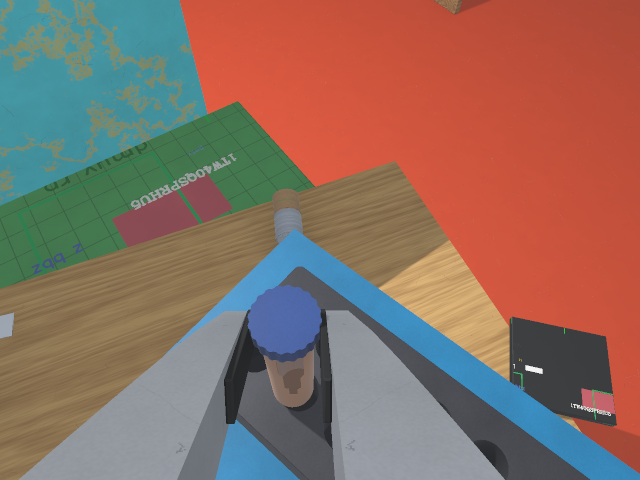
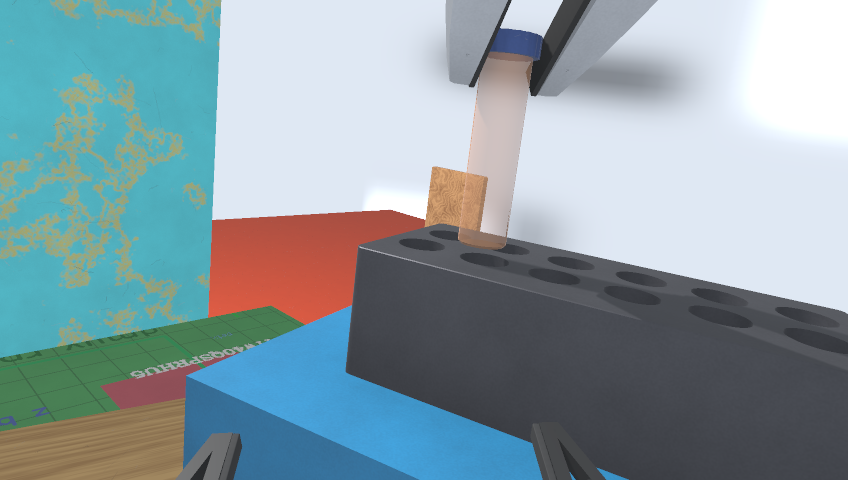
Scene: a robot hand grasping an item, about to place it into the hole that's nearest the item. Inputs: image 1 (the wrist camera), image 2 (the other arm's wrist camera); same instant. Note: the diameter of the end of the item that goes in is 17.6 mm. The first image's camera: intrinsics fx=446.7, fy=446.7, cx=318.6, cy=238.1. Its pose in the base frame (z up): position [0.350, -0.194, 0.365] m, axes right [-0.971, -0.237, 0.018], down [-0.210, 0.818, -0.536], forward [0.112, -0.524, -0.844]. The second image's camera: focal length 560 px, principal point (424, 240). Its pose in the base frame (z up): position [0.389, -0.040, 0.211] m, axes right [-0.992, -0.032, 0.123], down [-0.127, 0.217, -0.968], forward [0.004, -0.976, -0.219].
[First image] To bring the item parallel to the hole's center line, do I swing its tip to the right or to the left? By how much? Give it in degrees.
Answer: 0 degrees

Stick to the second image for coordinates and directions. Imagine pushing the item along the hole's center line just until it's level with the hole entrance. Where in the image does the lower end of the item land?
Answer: (479, 259)

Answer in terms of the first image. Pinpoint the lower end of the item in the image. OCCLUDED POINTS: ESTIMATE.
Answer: (293, 386)

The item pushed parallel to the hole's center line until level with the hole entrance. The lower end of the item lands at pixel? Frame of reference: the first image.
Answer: (293, 390)

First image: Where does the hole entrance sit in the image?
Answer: (298, 389)

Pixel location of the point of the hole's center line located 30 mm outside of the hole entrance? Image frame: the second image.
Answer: (496, 179)

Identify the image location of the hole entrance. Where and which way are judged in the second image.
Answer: (484, 259)

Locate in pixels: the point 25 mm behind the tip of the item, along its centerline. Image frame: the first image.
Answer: (291, 368)

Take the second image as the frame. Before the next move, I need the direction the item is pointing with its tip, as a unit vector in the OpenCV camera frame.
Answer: [-0.11, 0.97, 0.20]

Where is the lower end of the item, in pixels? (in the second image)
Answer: (481, 244)

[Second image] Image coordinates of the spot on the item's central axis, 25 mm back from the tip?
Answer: (490, 176)

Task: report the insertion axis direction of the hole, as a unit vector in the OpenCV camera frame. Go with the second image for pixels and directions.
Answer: [-0.12, 0.97, 0.22]
